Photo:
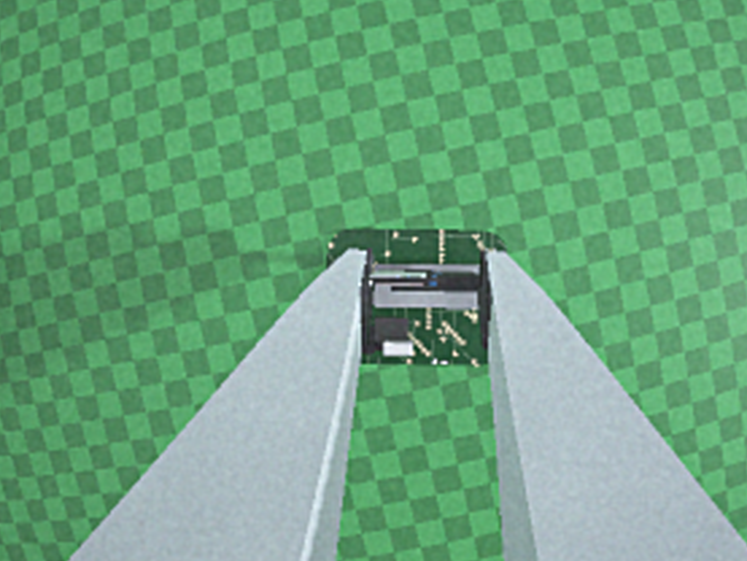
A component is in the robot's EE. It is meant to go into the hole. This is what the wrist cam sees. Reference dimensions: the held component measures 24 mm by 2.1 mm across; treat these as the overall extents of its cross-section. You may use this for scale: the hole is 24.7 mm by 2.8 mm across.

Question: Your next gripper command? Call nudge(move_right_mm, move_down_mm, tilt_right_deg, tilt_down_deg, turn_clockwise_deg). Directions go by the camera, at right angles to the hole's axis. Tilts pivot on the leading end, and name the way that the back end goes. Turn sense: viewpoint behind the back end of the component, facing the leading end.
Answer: nudge(2.6, 3.9, 1, -1, 0)
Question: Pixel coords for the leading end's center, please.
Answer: (426, 274)
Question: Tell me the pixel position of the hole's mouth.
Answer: (435, 286)
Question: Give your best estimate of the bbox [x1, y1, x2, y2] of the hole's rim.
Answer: [390, 281, 479, 292]
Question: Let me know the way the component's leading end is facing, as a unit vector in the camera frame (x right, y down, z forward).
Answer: [0.03, 0.02, 1.00]
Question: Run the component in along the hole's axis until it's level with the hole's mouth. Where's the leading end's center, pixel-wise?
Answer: (425, 272)
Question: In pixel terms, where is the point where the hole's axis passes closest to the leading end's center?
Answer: (436, 289)
